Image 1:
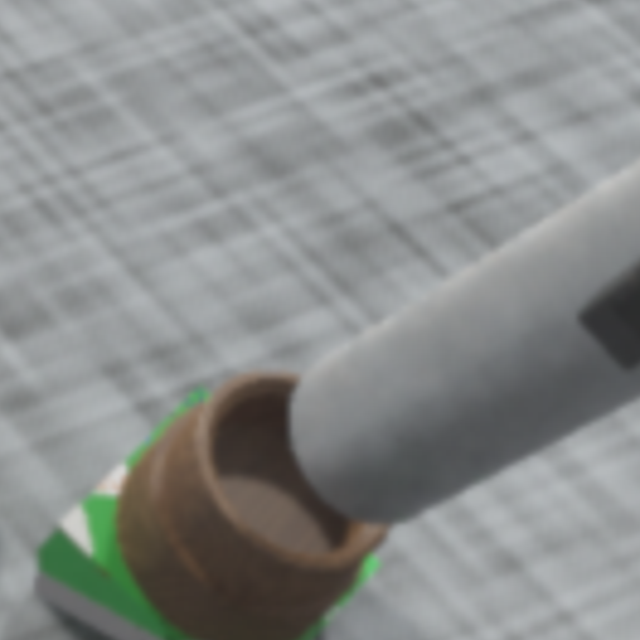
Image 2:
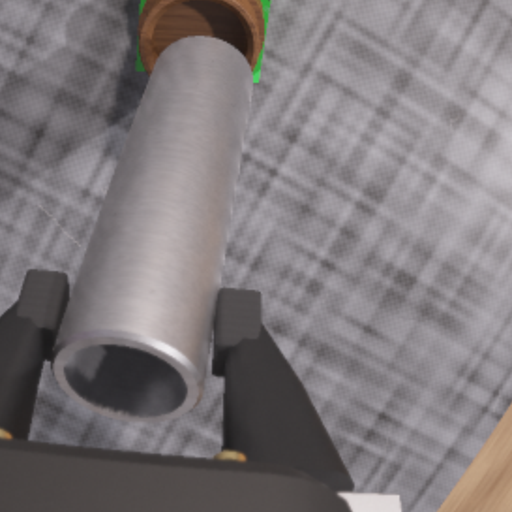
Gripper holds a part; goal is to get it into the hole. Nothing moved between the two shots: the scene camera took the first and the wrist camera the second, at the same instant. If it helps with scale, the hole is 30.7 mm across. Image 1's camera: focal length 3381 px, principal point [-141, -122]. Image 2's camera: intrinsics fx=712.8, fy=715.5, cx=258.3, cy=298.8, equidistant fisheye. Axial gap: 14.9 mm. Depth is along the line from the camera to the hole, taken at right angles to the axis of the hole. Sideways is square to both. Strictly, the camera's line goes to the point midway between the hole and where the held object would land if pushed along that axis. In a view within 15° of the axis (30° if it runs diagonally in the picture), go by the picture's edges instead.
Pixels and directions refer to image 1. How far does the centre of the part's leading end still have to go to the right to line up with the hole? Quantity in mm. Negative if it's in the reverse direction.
-4.8

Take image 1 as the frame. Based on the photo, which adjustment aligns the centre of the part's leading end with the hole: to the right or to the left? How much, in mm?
4.8 mm left

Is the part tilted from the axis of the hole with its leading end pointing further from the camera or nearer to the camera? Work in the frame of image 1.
further

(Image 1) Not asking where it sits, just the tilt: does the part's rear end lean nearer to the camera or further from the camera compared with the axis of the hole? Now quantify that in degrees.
5° nearer
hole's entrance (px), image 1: [298, 467]
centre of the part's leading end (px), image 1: [367, 439]
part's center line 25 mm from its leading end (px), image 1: [449, 391]
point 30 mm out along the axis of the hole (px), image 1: [381, 383]
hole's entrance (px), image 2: [198, 47]
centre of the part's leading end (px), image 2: [203, 80]
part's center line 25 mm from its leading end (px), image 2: [189, 127]
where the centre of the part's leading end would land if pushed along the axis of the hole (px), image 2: [205, 62]
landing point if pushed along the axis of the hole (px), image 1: [326, 479]

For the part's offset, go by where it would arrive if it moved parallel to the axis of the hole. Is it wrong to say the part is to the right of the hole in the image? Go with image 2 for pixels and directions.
No

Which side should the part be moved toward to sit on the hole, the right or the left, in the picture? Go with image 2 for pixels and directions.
left
